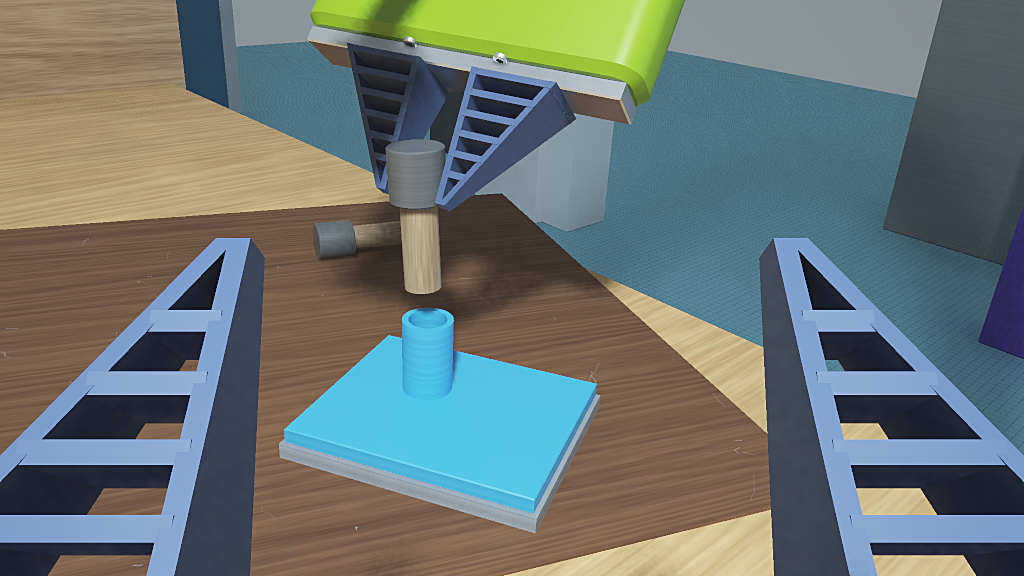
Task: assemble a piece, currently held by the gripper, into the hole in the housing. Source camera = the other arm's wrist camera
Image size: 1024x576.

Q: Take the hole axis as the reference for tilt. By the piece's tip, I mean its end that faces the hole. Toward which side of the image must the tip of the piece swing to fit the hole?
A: Left
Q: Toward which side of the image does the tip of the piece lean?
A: Right
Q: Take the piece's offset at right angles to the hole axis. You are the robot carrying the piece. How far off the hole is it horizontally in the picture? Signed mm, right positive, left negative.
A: -2 mm
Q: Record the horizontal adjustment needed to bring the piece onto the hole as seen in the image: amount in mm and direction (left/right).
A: 2 mm right
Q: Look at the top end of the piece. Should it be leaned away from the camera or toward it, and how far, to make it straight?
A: Toward the camera, 2 degrees
